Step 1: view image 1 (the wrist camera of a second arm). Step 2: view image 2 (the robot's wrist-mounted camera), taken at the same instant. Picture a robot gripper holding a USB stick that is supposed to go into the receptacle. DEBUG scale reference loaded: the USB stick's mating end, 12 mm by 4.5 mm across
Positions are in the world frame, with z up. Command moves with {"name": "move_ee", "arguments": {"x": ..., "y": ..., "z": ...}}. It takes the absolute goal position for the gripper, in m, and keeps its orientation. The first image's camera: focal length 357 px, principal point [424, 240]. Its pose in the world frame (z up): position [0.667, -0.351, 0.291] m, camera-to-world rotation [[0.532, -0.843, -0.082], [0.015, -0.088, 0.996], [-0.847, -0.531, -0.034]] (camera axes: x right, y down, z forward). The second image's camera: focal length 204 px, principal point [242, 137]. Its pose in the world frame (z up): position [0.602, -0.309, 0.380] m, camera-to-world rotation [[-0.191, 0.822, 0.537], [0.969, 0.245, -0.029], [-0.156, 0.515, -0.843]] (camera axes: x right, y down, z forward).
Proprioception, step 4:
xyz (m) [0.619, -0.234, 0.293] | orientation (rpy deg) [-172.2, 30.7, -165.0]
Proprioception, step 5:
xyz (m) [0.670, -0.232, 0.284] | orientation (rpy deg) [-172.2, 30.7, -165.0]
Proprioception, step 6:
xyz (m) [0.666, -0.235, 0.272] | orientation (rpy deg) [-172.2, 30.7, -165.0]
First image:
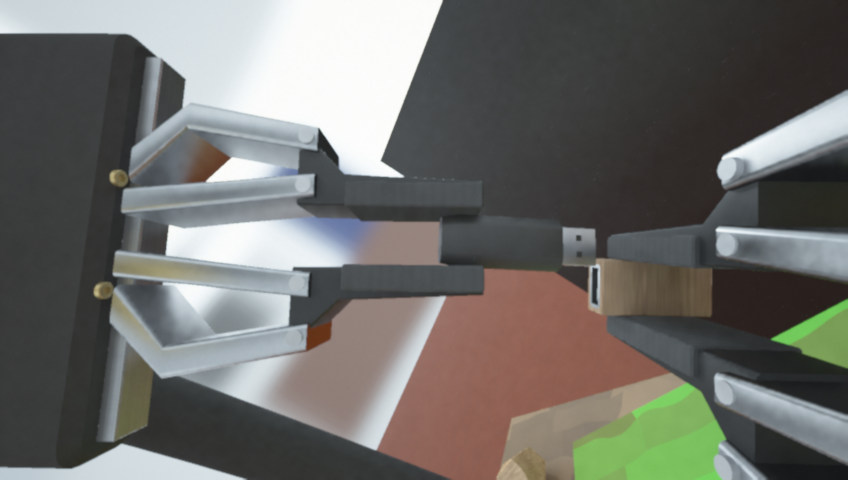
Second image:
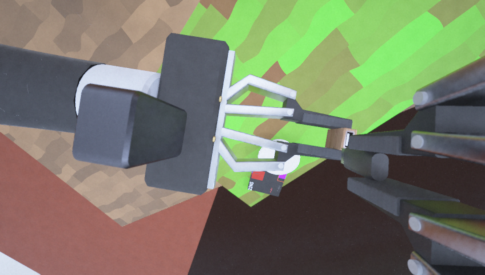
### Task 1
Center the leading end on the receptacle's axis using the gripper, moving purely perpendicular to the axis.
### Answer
{"name": "move_ee", "arguments": {"x": 0.655, "y": -0.233, "z": 0.265}}
